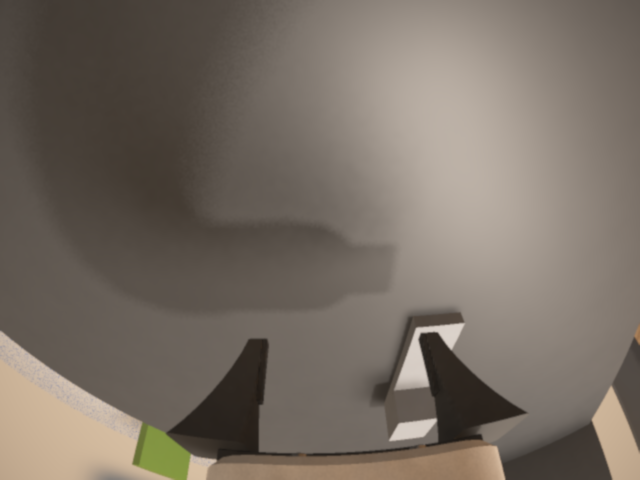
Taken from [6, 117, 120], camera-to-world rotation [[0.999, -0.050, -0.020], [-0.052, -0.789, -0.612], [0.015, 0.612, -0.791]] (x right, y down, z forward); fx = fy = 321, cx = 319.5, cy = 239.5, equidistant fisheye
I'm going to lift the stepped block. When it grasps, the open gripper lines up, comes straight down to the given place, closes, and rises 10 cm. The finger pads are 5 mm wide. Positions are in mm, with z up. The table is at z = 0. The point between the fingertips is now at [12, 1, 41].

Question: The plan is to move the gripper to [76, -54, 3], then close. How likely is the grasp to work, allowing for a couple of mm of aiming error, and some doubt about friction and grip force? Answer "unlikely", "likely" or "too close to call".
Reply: likely

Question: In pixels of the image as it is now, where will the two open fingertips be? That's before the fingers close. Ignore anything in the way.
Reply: [388, 335] and [480, 326]

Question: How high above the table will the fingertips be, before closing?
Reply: 3 mm

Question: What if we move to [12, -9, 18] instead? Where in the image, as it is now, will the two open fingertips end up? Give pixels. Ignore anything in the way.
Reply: [275, 314] and [405, 310]

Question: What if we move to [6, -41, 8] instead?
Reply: [274, 335] and [384, 332]

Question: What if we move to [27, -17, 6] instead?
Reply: [307, 305] and [425, 300]

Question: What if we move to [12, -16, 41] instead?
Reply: [274, 360] and [412, 355]

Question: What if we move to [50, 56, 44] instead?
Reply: [363, 239] and [541, 235]

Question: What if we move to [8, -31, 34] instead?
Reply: [272, 363] and [397, 359]

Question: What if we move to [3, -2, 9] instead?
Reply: [258, 292] and [387, 289]

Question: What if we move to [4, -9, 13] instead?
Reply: [260, 307] and [387, 304]
